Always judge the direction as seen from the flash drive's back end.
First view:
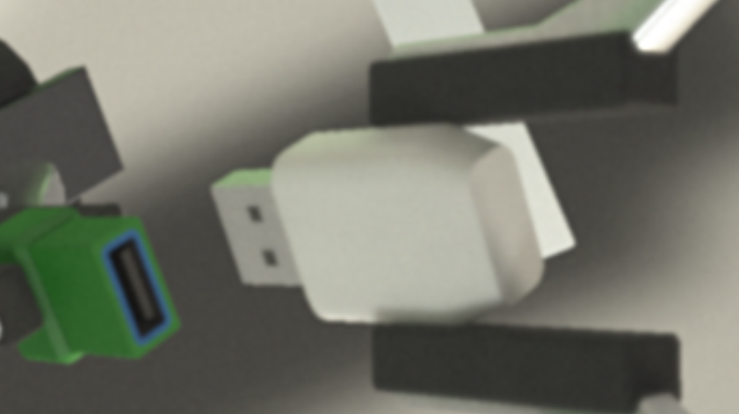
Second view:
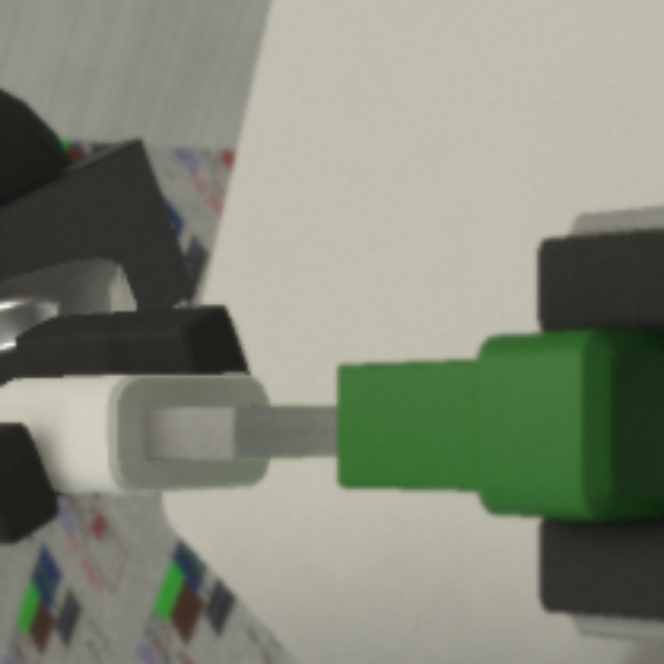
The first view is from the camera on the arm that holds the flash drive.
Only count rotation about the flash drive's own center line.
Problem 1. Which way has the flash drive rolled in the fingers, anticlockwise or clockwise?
anticlockwise
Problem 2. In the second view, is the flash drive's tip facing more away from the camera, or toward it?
toward
